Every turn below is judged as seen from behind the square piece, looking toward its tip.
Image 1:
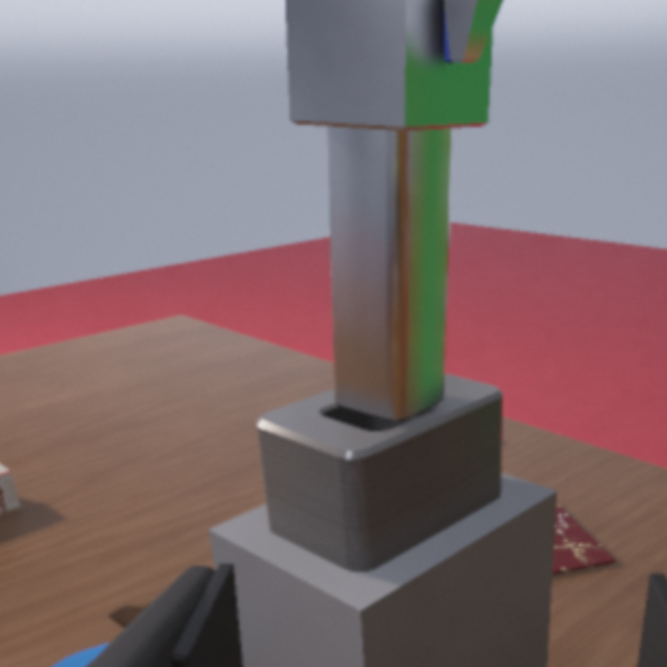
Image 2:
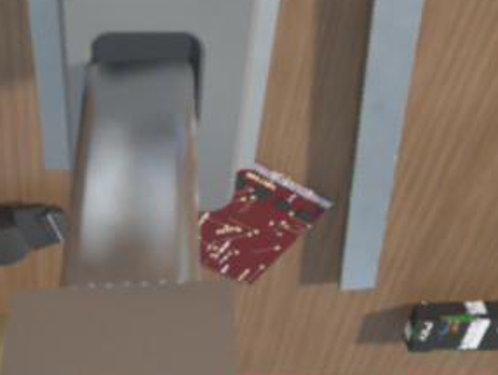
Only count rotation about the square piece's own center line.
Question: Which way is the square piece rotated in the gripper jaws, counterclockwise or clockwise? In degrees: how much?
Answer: counterclockwise, 6.1 degrees
